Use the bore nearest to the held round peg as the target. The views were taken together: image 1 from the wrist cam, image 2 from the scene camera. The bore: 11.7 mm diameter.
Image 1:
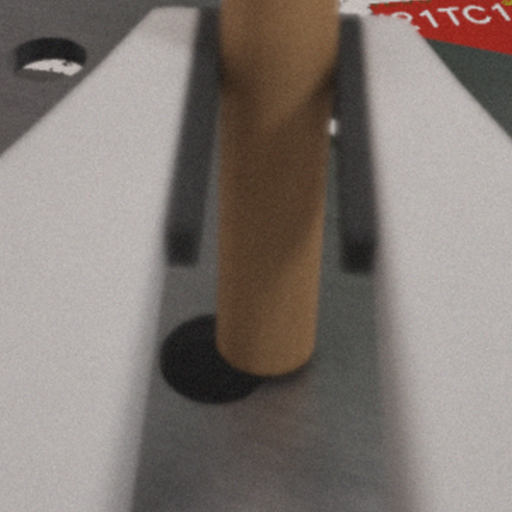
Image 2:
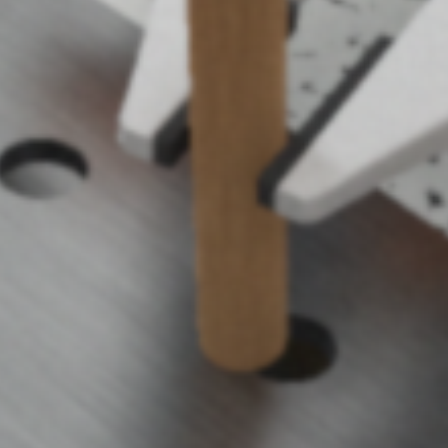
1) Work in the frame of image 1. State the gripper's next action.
Tilt the held round peg's top 7.5 degrees closer to the camera, pivoting on its tip. Shift the held round peg 5.1 mm left and 1.7 mm closer to the camera. Then guide it straight in.

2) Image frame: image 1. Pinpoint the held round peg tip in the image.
[265, 339]

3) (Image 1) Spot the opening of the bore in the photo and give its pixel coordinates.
[215, 357]

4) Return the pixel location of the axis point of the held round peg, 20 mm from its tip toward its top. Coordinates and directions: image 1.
[272, 177]

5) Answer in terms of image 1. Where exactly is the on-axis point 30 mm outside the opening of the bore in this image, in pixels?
[215, 125]

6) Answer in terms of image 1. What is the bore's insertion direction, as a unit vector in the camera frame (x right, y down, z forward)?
[-0.02, 0.82, 0.58]

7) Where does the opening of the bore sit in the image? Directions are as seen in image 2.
[287, 347]

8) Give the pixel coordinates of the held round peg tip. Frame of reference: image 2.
[242, 336]

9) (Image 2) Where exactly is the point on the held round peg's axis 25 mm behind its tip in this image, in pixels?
[239, 190]

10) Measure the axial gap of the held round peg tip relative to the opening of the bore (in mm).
0.8

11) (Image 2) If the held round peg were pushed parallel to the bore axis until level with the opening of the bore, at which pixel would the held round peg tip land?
[242, 341]

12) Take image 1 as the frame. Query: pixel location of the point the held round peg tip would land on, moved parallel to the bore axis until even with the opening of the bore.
[265, 344]
